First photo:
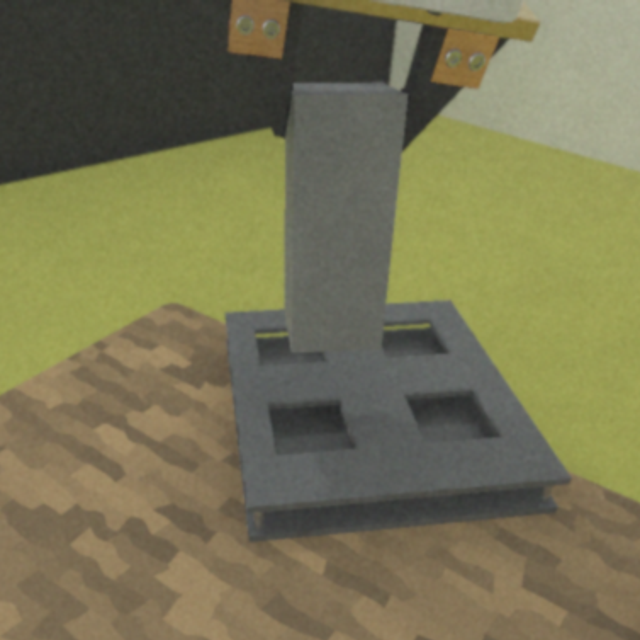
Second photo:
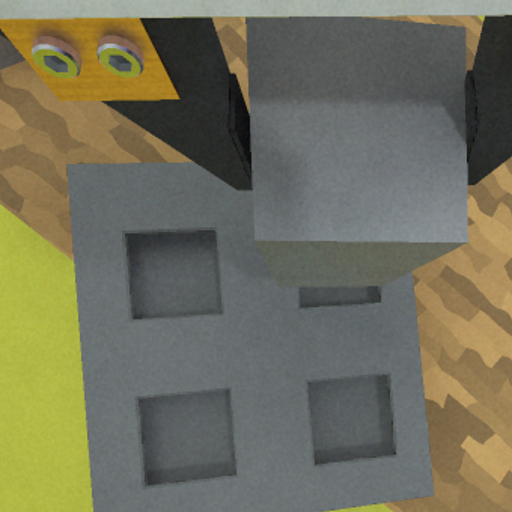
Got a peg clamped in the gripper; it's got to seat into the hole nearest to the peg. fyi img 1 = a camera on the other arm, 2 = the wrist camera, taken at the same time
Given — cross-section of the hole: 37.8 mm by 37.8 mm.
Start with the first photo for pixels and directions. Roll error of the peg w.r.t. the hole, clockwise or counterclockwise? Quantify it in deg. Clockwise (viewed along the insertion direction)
3° clockwise
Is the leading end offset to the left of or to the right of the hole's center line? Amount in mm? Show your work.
Leading end at (330, 331), hole at (310, 424)
Gap along the axis ≈ 52.3 mm
Pushed straight in, it lands at (323, 421)
Its miss has a component of 12.9 px right
Scale that way ≈ 2.02 px/mm
Offset = 12.9 / 2.02 = 6.4 mm
Answer: 6.4 mm right
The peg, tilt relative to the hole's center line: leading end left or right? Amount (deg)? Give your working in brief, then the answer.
Leading end at (330, 331)
50 mm back along its center line: (336, 214)
If it were straight, that would be at (339, 219)
The difference has a component of 3.0 px left
At about 2.57 px/mm, that's 3.0 / 2.57 = 1.2 mm
Its top leans asin(1.2 / 50) = 1° that way, so its leading end points right
Answer: 1° right
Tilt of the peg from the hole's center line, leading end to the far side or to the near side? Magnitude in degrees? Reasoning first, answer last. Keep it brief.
Leading end at (330, 331)
50 mm back along its center line: (336, 214)
If it were straight, that would be at (339, 219)
The difference has a component of 5.5 px to the far side
At about 1.01 px/mm, that's 5.5 / 1.01 = 5.4 mm
Its top leans asin(5.4 / 50) = 6° that way, so its leading end points to the near side
Answer: 6° to the near side
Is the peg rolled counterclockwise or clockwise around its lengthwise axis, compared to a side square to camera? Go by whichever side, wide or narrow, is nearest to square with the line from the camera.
counterclockwise
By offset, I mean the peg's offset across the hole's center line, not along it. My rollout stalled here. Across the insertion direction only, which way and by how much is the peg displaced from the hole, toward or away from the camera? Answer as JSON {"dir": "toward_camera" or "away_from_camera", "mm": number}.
{"dir": "away_from_camera", "mm": 2.7}
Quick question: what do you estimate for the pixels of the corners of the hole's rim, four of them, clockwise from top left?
(267, 403), (340, 398), (356, 447), (277, 453)
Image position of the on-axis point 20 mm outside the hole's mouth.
(312, 392)
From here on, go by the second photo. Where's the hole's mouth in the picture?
(337, 264)
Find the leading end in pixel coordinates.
(329, 234)
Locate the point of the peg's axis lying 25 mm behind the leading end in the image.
(334, 218)
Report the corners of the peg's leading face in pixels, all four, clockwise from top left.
(273, 179), (379, 182), (382, 286), (278, 287)
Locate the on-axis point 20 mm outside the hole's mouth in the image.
(341, 253)
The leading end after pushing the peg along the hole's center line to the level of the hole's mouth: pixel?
(323, 268)
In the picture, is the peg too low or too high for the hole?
It's too low in the picture.
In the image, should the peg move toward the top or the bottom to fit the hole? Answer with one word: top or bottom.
top
